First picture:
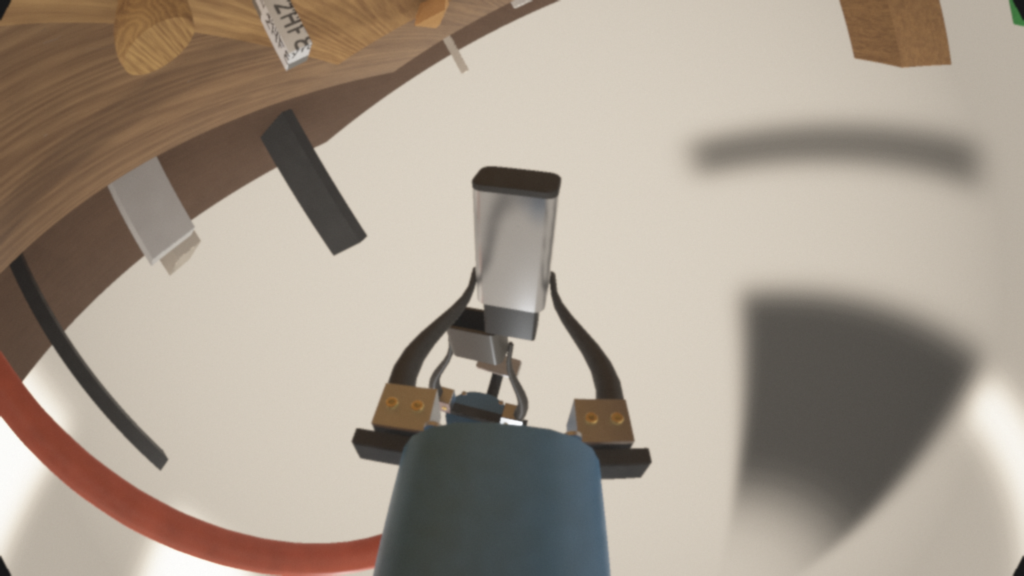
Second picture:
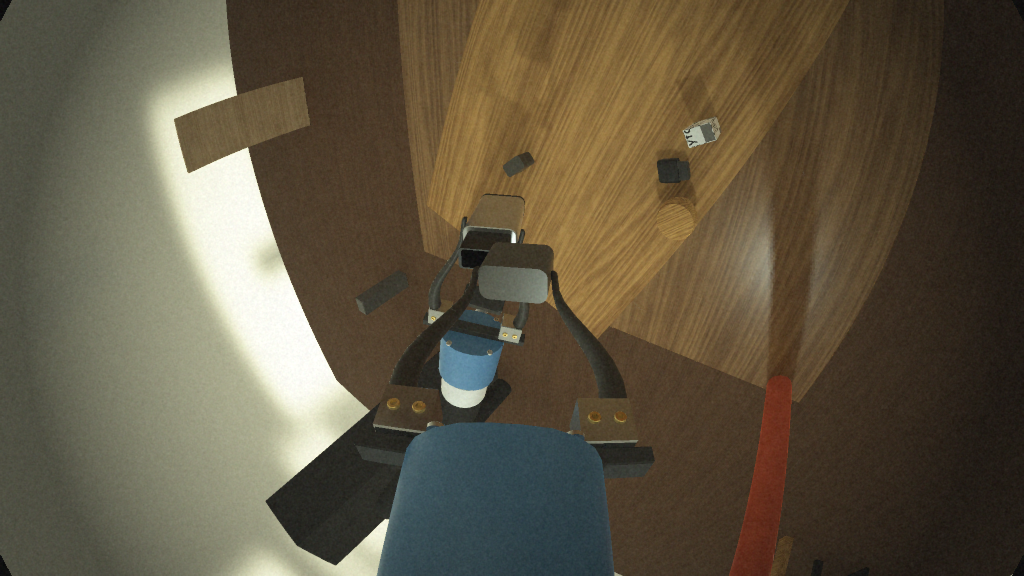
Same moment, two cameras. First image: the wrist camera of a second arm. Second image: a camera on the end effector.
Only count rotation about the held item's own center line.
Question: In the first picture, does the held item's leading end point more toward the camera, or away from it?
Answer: Toward

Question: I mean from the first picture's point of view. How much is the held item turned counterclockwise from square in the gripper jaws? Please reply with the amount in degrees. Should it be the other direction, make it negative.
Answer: -5
